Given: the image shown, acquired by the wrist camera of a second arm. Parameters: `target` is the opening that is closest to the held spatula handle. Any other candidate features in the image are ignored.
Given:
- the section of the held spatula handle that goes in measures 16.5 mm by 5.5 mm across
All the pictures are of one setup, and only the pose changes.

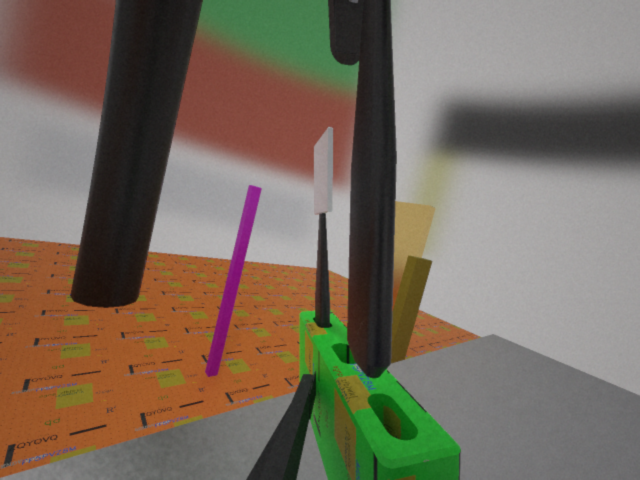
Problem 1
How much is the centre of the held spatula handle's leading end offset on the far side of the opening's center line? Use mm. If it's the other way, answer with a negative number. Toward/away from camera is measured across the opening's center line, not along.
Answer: -12
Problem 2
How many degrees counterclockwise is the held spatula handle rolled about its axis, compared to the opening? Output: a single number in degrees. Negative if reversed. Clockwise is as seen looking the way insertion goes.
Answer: 0
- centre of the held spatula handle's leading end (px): (366, 367)

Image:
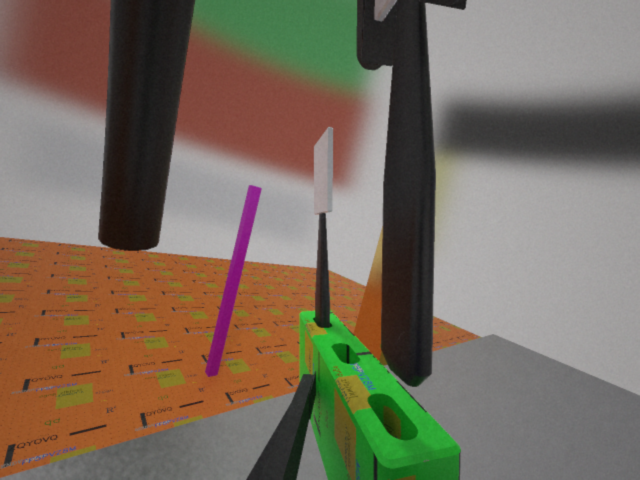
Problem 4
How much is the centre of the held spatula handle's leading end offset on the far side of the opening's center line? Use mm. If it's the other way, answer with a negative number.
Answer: -8
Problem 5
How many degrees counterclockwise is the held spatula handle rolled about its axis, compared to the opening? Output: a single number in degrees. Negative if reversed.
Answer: 3
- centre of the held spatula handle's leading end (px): (403, 375)
